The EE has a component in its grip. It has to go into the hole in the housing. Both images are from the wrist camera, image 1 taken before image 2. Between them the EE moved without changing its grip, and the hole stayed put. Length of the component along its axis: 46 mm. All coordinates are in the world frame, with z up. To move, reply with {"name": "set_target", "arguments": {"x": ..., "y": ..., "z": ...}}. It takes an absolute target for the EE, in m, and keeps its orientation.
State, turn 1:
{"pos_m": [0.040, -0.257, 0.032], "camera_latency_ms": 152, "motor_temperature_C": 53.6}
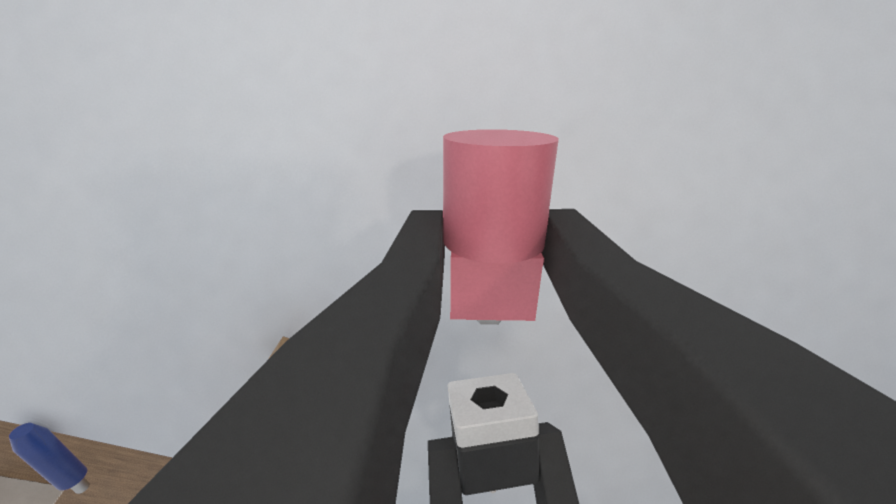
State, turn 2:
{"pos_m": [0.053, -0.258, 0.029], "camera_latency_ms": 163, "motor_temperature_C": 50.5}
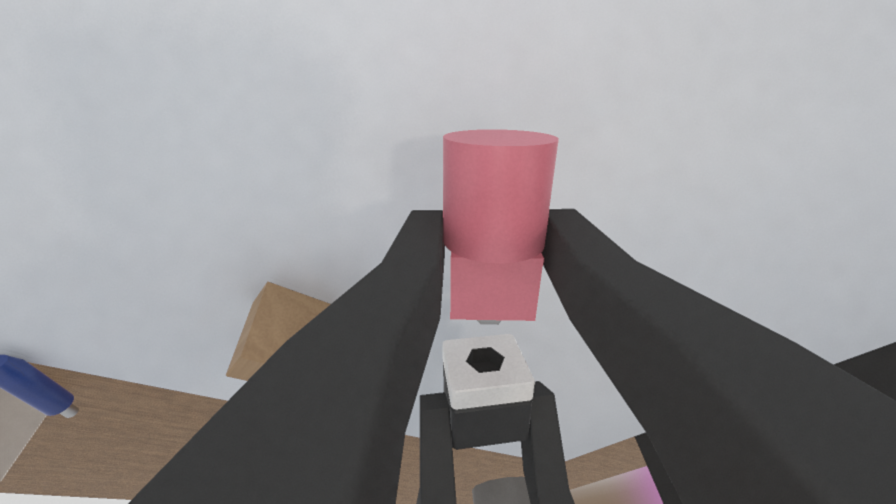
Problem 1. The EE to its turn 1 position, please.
{"name": "set_target", "arguments": {"x": 0.040, "y": -0.257, "z": 0.032}}
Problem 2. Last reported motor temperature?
50.5 C
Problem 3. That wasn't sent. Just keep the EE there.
{"name": "set_target", "arguments": {"x": 0.053, "y": -0.258, "z": 0.029}}
